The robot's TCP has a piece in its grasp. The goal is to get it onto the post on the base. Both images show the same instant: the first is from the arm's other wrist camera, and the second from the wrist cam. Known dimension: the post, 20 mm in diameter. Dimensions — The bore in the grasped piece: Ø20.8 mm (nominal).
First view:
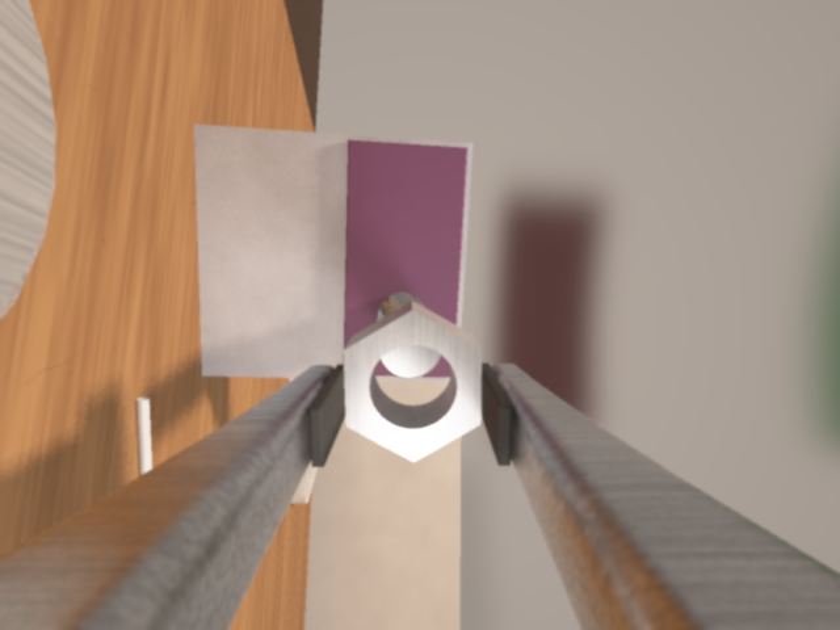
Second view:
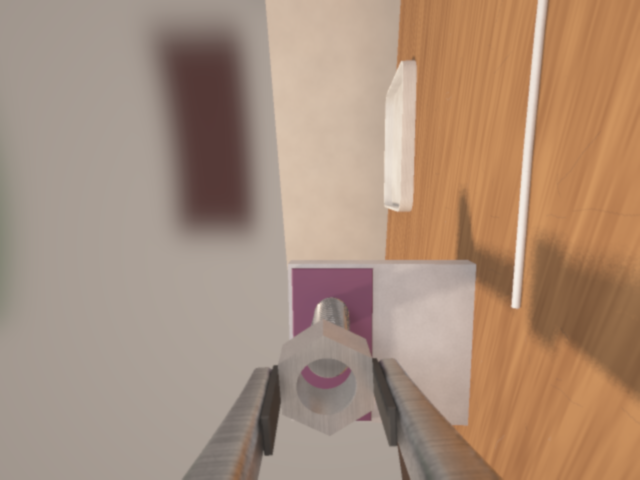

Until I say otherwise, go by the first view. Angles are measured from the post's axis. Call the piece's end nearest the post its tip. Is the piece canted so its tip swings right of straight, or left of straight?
Right

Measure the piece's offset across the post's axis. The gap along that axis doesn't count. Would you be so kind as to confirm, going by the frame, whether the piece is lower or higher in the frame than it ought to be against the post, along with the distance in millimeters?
Lower, 3 mm

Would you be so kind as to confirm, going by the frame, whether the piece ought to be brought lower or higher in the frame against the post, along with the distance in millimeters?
Higher, 3 mm

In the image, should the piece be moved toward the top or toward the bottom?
Top
